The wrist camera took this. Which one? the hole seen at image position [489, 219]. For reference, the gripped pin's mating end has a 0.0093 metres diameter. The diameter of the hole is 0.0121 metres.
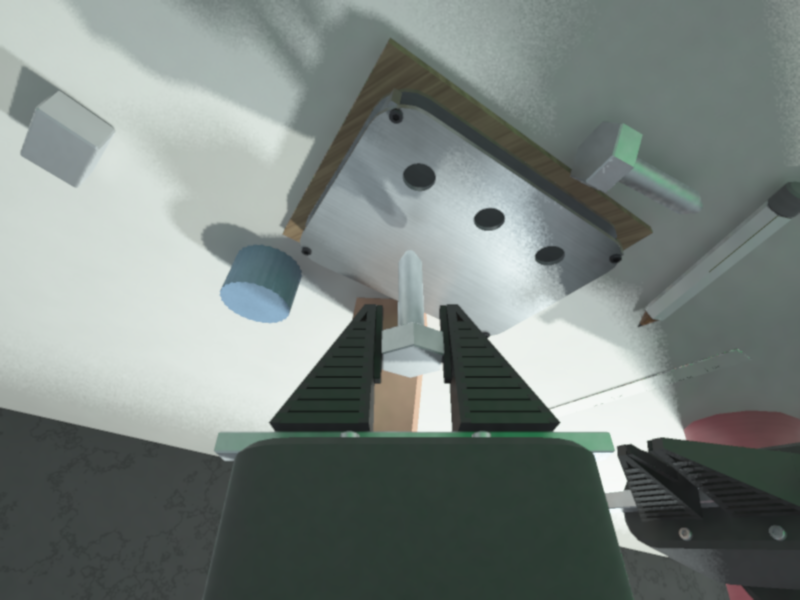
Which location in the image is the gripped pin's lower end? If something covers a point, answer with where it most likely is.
[409, 253]
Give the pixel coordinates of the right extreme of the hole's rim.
[505, 220]
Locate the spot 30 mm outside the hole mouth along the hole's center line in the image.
[490, 279]
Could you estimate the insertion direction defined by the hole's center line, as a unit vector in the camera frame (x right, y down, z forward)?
[0.12, -0.80, 0.59]
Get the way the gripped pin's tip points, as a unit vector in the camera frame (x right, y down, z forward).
[0.00, -0.80, 0.59]
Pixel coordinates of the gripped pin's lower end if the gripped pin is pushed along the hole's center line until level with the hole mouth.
[412, 235]
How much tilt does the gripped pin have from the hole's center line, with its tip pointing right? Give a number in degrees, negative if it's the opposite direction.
-7
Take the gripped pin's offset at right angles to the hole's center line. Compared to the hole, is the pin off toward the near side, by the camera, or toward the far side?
Toward the far side, 10.7 mm.
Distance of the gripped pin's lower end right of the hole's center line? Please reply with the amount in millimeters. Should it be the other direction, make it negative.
-30.1
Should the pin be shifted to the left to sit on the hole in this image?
No
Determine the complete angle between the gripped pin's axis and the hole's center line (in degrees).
7
